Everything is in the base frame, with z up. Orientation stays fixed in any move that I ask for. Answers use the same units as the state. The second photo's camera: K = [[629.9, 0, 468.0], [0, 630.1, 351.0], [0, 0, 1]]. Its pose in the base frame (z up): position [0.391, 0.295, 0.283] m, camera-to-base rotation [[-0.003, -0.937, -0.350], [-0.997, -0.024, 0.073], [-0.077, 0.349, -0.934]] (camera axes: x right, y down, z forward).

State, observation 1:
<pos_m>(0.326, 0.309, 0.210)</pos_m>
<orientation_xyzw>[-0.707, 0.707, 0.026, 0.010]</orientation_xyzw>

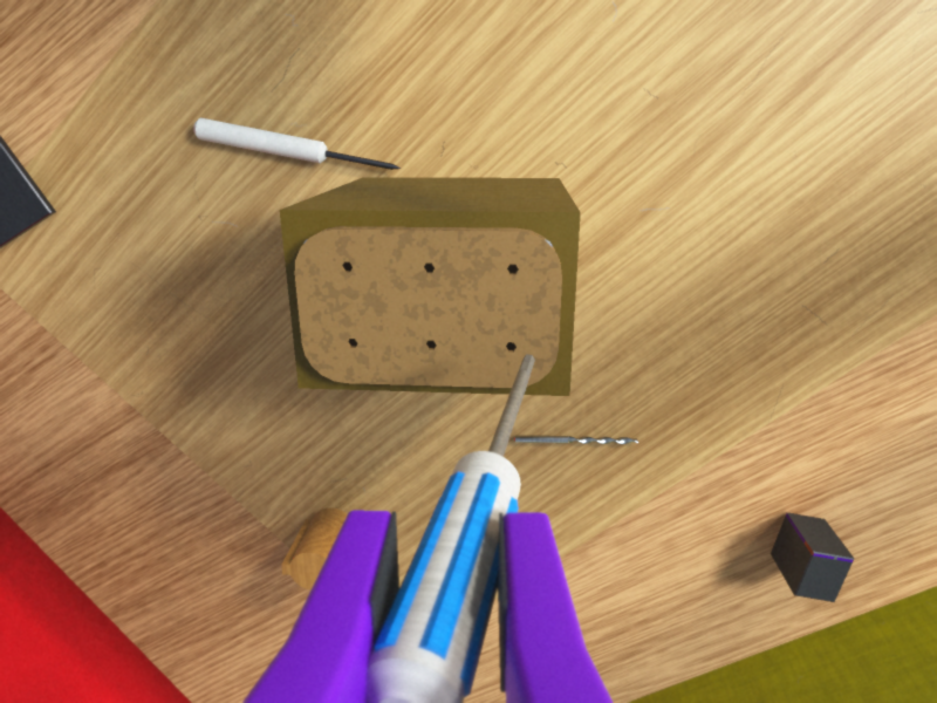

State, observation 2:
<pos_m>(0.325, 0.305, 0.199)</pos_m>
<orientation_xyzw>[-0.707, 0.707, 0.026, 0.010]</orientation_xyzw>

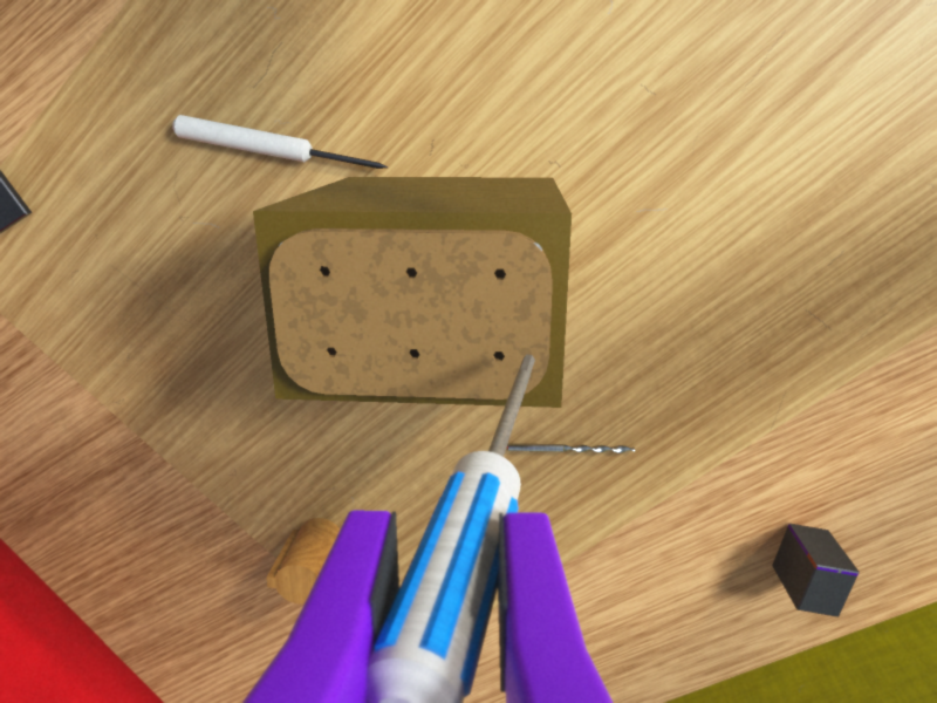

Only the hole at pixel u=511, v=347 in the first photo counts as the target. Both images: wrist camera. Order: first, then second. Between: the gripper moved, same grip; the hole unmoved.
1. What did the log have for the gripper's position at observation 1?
(0.326, 0.309, 0.210)
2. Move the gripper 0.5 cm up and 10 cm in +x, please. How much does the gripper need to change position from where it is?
(0.100, 0.000, 0.005)
